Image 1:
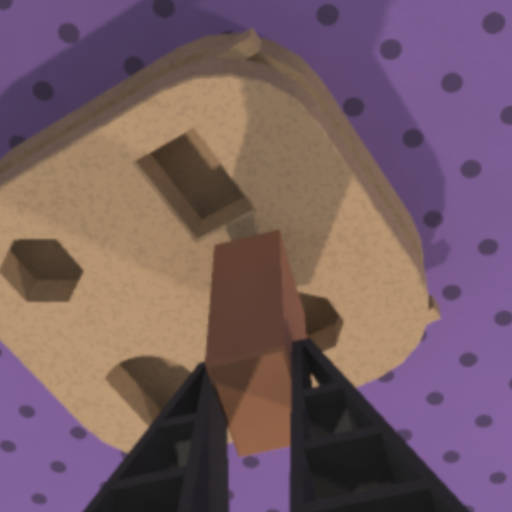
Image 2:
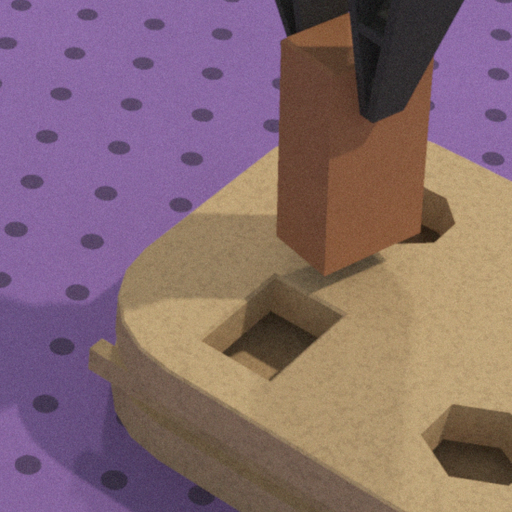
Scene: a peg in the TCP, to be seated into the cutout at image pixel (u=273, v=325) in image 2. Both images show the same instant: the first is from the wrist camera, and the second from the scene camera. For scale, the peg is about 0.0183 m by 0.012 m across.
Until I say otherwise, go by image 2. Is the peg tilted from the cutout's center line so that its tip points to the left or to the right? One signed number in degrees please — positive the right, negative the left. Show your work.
Tip at (347,237)
20 mm back along its center line: (353,130)
If it were straight, that would be at (366,134)
The difference has a component of 13.3 px to the left
At about 6.87 px/mm, that's 13.3 / 6.87 = 1.9 mm
Its back end leans asin(1.9 / 20) = 5° that way, so its tip points to the right
Final answer: 5
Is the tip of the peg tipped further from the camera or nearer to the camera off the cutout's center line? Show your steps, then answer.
If it were straight, the peg would be seen about 50° from end-on
It's seen about 52° from end-on
Its back end leans 52 - 50 = 2° further from the camera, so its tip points nearer to the camera
Final answer: Nearer
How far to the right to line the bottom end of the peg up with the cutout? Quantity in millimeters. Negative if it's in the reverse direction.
-8.9
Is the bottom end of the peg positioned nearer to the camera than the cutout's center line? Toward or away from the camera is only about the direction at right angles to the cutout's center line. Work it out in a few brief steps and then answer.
Image 2: tip at (347,237), cutout at (273,325)
Image 1: tip at (260,278), cutout at (195,186)
Let g be the gap along the axis, d the offset away from image 2's camera, and s the offset to the right in image 2
s ≈ 8.9 mm
In image 2 it looks 15.2 mm out along the axis: 0.74 g + 0.68 d - 0.01 s = 15.2
In image 1 it looks 15.6 mm across the axis (right is positive): 0.97 d - 0.23 s = 15.6
Solving: g = 3.9 mm, d = 18.2 mm
Final answer: No
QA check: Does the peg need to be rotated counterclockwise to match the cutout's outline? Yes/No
Yes
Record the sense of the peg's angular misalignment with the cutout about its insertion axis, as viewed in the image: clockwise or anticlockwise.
clockwise
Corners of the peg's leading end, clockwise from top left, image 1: (218,245), (277,231), (300,310), (244,323)
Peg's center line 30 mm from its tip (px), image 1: (260,378)
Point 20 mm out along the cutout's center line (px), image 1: (179,248)
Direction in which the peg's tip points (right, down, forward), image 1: [-0.01, -0.46, 0.89]
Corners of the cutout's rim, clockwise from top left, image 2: (201,338), (275,275), (343,313), (270,379)
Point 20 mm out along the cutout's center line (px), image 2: (288,223)
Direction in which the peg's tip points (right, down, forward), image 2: [0.06, 0.78, 0.63]
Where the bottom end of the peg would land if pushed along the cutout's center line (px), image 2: (344,257)
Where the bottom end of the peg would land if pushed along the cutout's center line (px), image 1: (261,265)
